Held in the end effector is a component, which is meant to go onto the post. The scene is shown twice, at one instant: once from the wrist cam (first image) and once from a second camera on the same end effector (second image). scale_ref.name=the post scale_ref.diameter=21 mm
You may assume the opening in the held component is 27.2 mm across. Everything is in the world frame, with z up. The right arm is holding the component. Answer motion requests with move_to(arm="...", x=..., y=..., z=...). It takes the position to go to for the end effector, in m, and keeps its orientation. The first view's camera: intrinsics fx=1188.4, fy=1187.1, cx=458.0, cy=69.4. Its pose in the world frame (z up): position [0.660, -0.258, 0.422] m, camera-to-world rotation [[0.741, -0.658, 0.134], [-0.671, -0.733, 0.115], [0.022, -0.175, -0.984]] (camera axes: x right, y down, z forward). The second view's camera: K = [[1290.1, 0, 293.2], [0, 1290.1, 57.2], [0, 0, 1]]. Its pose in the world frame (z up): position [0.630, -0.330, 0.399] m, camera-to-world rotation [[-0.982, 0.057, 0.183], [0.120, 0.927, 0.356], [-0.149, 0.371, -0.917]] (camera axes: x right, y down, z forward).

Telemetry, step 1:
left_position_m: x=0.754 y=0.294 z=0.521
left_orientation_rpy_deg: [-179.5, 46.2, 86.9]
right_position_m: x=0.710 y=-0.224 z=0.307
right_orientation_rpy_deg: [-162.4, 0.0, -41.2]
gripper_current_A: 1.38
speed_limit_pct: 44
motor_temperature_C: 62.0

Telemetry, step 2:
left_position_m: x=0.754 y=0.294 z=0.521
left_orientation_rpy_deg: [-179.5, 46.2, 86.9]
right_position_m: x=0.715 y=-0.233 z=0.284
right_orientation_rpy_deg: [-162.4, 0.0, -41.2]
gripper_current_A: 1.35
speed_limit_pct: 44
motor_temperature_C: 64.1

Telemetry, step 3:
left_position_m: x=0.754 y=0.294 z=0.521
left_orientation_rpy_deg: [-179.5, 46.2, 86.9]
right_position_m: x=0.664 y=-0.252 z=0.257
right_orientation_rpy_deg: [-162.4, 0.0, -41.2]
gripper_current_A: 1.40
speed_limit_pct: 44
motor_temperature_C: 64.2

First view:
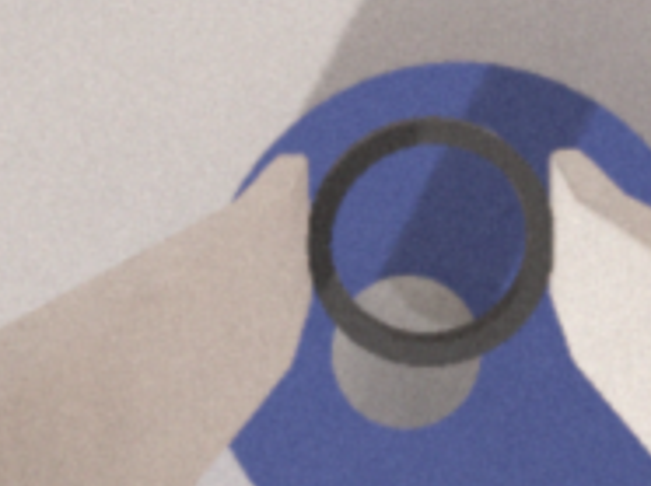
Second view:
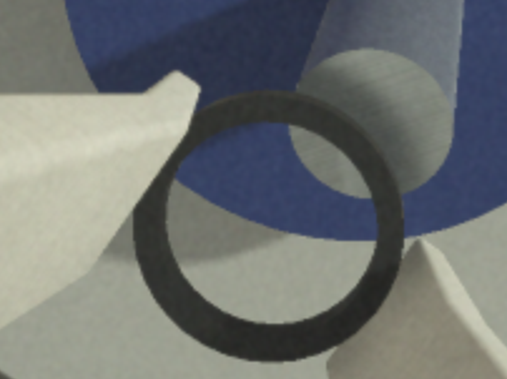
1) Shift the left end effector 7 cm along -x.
move_to(arm="left", x=0.684, y=0.294, z=0.521)
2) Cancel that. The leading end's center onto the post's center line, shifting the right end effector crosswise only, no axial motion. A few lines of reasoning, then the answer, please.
Now at x=0.664 y=-0.252 z=0.257
Move by x=-0.013 y=-0.010 z=0.000
x: 0.664 - 0.013 = 0.651
y: -0.252 - 0.010 = -0.262
z: 0.257 + 0.000 = 0.257
Final answer: move_to(arm="right", x=0.651, y=-0.262, z=0.257)
